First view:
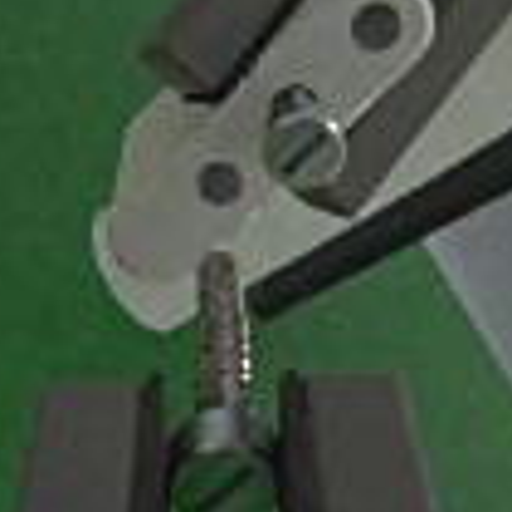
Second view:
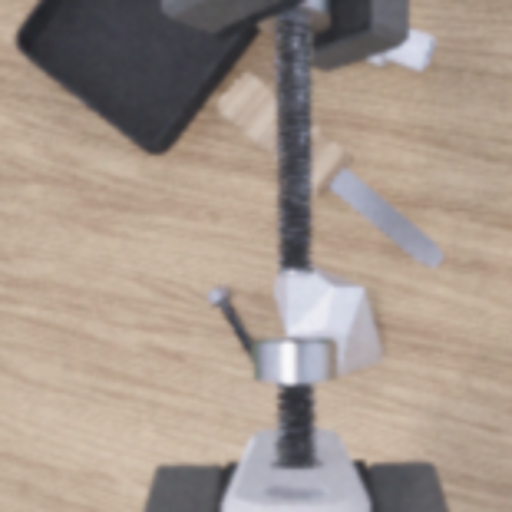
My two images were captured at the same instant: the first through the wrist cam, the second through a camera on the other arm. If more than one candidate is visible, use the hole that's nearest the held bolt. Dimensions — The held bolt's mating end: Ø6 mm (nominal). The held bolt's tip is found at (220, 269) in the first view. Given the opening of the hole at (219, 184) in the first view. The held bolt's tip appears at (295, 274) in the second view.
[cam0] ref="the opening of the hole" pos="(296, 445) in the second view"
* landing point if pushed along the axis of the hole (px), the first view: (219, 184)
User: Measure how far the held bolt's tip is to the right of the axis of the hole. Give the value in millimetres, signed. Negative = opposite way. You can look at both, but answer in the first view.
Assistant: 0.0
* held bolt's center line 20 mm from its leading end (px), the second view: (294, 143)
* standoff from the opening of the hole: 26.6 mm
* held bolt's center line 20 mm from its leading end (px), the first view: (222, 353)
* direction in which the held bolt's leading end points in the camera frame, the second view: [0.01, 1.00, 0.06]
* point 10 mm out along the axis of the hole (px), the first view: (220, 213)
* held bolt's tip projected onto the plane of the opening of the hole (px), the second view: (296, 445)
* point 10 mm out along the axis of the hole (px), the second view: (296, 381)
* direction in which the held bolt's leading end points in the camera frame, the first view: [-0.02, -0.47, 0.88]
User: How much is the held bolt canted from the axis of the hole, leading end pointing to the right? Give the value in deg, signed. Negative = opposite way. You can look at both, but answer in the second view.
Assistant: 0
